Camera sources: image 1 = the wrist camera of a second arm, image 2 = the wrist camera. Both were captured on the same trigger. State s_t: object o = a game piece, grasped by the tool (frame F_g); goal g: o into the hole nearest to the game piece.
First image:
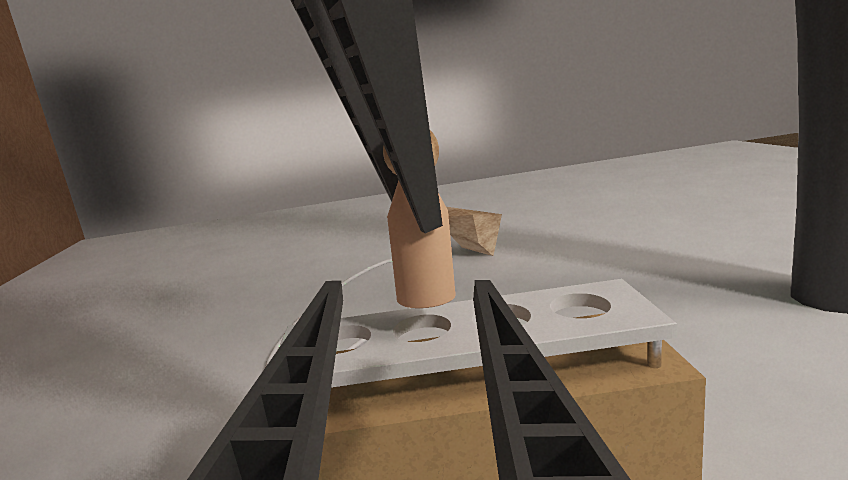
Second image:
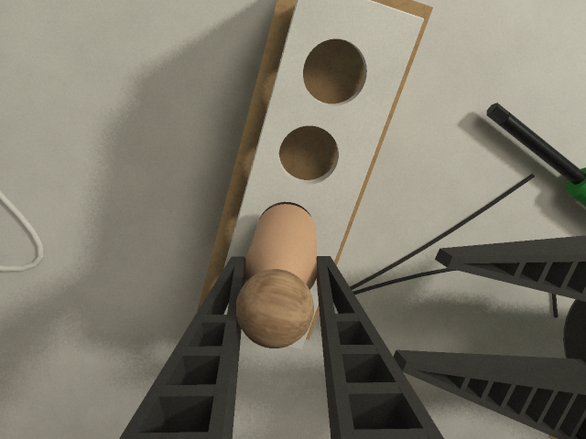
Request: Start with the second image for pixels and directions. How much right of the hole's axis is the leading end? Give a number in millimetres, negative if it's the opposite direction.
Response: 0.2
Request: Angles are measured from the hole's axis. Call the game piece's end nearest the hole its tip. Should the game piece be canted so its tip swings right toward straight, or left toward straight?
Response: Left
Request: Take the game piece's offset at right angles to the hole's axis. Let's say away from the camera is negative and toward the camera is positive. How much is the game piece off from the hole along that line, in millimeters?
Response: +3.4 mm
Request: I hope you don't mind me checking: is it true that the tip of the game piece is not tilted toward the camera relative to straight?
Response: Yes
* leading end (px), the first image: (426, 298)
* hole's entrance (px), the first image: (421, 327)
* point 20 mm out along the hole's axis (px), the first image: (415, 281)
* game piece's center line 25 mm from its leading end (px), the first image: (419, 236)
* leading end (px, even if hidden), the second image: (286, 232)
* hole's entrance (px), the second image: (285, 228)
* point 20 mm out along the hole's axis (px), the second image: (286, 249)
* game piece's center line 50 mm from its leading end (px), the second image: (277, 294)
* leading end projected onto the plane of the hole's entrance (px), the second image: (286, 220)
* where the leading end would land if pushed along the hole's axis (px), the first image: (429, 325)
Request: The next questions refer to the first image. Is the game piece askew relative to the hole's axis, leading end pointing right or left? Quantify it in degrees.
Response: left, 2°
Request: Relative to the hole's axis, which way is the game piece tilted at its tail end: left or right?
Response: right
